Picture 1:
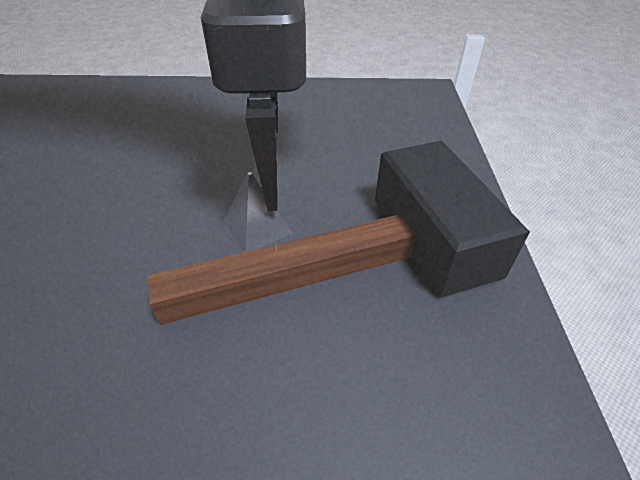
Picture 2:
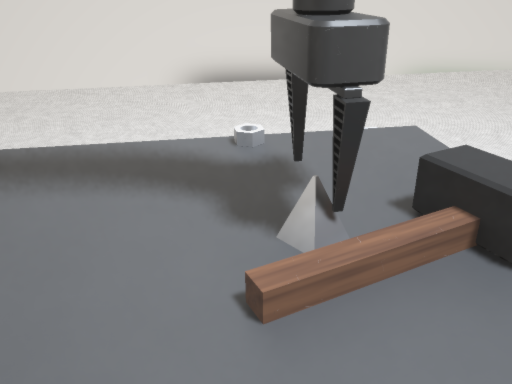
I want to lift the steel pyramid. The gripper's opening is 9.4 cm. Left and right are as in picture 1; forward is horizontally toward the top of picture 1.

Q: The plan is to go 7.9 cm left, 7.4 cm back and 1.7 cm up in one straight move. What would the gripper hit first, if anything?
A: Nothing
